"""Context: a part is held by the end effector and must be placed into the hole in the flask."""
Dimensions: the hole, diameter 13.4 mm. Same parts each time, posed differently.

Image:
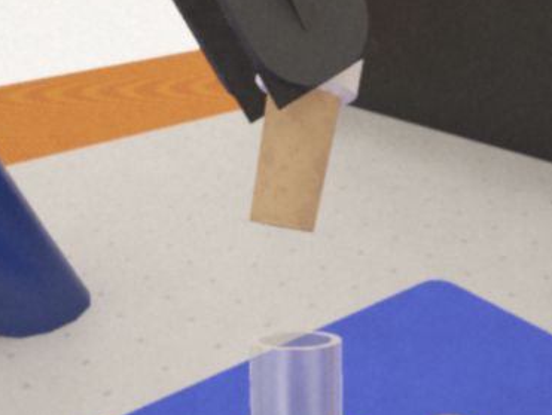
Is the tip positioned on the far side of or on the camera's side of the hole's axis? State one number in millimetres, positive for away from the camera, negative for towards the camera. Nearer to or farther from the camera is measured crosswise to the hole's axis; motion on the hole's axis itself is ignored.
-3.9
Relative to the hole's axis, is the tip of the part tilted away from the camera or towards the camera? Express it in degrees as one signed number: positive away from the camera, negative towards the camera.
-3
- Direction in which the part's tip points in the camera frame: [-0.17, 0.98, 0.04]
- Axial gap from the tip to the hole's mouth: 20.7 mm

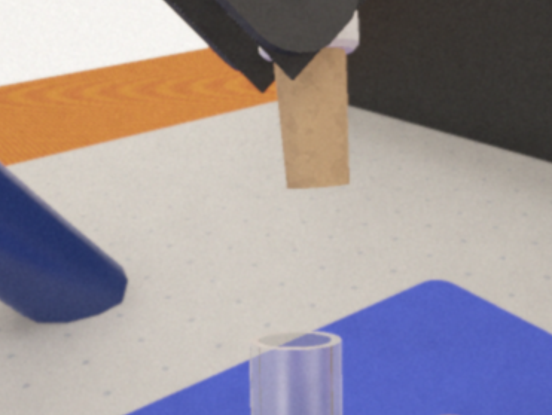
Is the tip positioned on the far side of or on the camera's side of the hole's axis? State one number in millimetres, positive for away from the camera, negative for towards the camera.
1.9
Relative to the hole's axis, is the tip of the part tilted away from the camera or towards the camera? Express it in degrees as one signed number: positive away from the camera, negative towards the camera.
5
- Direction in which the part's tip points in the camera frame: [0.08, 0.98, 0.16]
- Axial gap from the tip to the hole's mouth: 27.8 mm

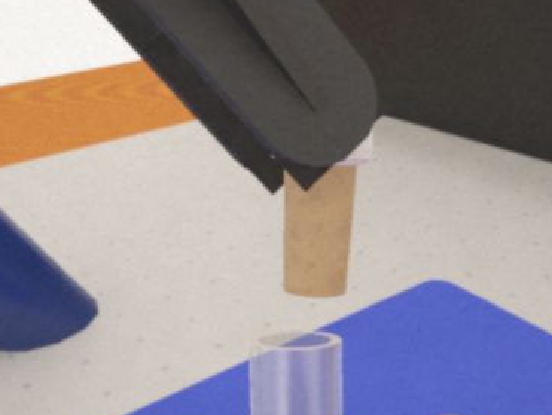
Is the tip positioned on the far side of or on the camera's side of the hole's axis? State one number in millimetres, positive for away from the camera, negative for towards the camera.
1.1
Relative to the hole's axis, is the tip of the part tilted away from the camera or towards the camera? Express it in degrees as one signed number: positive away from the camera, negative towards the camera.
7
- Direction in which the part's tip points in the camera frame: [-0.03, 0.98, 0.21]
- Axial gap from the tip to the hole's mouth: 8.9 mm

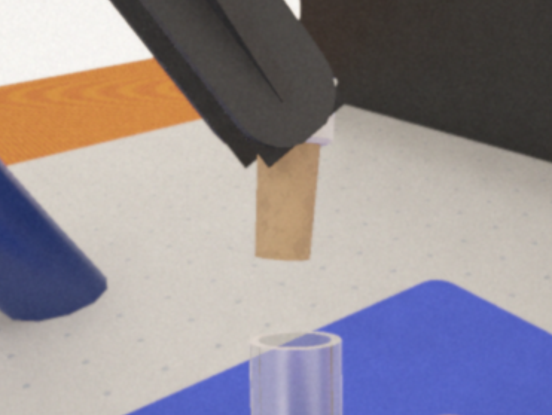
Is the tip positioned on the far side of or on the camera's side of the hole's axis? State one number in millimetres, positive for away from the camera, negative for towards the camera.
15.5
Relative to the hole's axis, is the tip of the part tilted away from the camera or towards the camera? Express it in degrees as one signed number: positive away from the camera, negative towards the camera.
2
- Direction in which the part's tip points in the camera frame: [-0.05, 0.99, 0.12]
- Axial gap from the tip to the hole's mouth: 13.9 mm

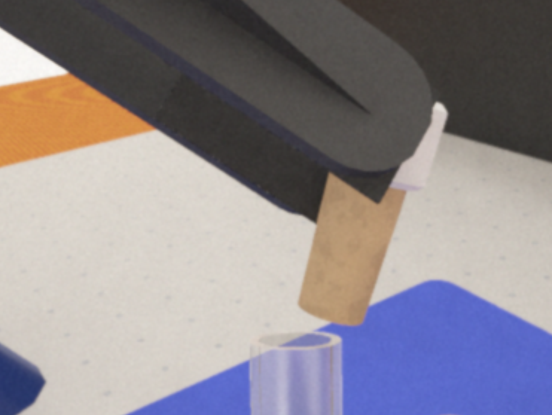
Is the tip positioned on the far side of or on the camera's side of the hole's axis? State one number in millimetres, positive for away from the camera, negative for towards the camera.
-8.2
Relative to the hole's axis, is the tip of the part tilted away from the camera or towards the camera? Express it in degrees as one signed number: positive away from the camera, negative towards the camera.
8
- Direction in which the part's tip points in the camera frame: [-0.24, 0.94, 0.23]
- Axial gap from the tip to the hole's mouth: 6.4 mm

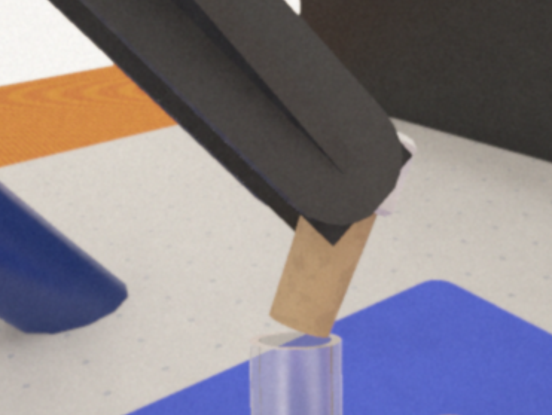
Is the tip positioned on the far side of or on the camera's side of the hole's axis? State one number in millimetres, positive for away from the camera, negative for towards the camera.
-2.1
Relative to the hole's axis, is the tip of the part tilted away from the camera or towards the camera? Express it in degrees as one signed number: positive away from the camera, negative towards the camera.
1
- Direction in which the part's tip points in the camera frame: [-0.33, 0.94, 0.12]
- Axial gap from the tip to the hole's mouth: 3.1 mm

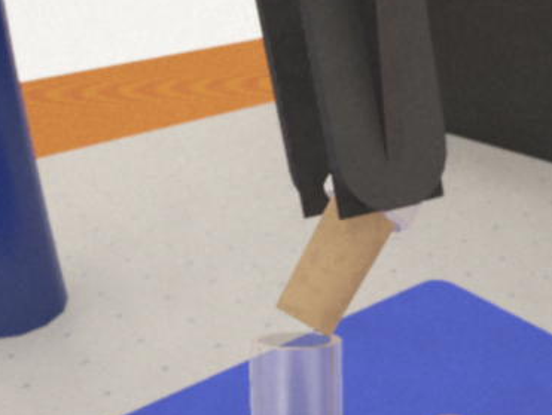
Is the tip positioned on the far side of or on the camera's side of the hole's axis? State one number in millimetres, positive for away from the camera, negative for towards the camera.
-0.7
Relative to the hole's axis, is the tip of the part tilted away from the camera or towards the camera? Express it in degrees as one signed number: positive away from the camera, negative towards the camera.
-11
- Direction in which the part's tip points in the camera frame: [-0.49, 0.87, -0.06]
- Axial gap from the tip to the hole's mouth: 3.4 mm

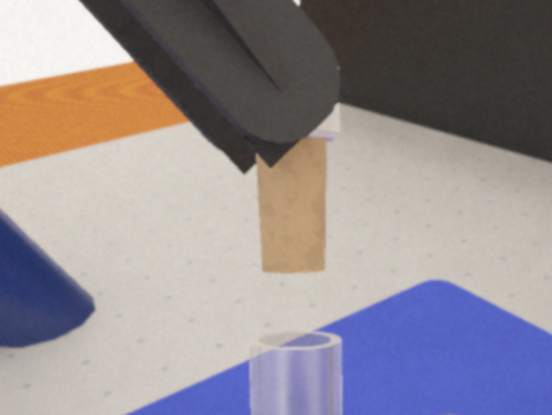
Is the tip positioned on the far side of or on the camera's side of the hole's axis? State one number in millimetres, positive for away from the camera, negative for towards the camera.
0.0
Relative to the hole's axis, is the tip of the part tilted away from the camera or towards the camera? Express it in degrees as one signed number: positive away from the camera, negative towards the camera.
0
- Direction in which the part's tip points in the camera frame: [0.03, 1.00, 0.08]
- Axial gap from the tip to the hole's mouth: 12.7 mm
